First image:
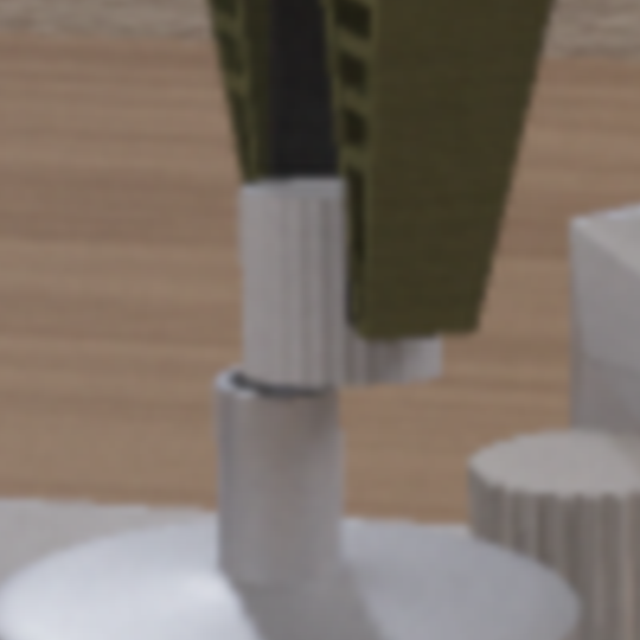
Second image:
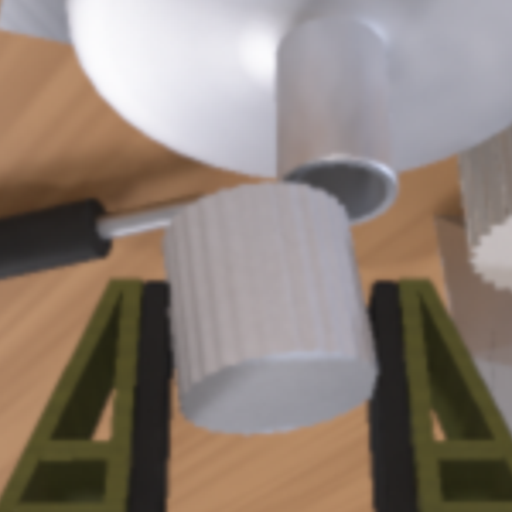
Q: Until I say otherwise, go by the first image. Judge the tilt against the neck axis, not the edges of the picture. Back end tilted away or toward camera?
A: away
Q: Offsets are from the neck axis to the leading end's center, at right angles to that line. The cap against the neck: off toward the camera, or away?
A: toward the camera
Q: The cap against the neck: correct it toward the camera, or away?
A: away
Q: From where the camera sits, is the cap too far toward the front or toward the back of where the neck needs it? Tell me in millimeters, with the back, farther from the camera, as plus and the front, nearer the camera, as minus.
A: -6 mm
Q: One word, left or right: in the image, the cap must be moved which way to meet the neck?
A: left
